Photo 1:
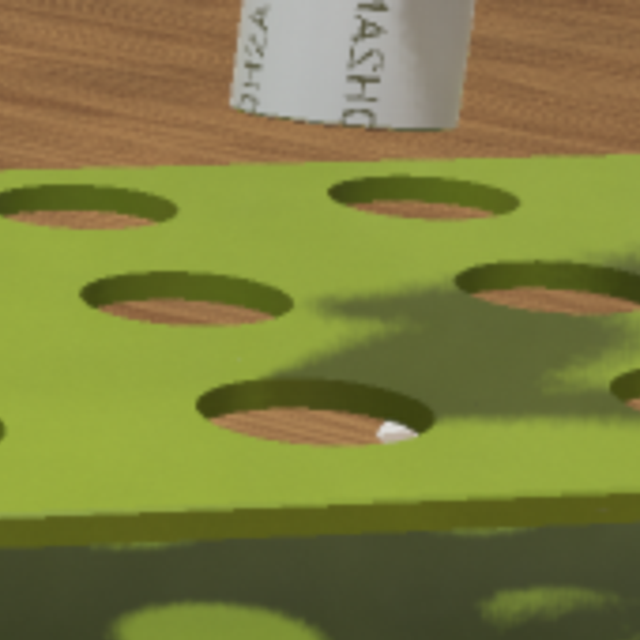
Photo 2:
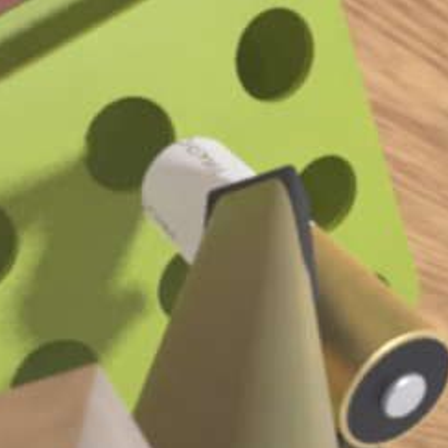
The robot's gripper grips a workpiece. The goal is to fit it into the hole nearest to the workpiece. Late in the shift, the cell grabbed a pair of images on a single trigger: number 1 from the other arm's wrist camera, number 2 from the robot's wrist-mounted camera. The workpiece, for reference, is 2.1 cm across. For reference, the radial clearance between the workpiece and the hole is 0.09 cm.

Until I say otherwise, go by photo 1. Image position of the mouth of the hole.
(315, 410)
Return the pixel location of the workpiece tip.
(342, 119)
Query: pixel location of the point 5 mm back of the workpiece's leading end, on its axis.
(349, 64)
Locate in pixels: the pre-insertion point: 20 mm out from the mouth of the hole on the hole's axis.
(333, 205)
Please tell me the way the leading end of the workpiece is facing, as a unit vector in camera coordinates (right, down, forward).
[-0.08, 0.95, 0.29]
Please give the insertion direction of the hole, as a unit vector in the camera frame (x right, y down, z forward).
[-0.01, 0.91, 0.41]
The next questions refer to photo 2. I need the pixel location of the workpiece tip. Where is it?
(188, 185)
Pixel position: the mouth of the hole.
(130, 146)
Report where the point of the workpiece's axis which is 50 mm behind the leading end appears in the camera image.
(324, 318)
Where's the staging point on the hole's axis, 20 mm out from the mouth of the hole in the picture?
(171, 171)
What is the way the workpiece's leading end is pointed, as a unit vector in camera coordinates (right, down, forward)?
[-0.51, -0.49, 0.71]
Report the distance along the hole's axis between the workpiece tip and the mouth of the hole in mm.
27.9 mm
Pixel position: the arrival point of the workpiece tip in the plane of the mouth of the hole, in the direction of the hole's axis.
(130, 148)
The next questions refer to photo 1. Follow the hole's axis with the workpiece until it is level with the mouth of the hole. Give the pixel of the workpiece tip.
(316, 409)
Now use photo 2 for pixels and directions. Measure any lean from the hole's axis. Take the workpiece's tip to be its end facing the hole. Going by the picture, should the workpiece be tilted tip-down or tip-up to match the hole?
tip-down
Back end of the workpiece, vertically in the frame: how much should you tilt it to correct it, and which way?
8°, up
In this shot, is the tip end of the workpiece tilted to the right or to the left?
It's tilted to the right.
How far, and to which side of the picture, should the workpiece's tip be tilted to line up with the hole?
2° to the left
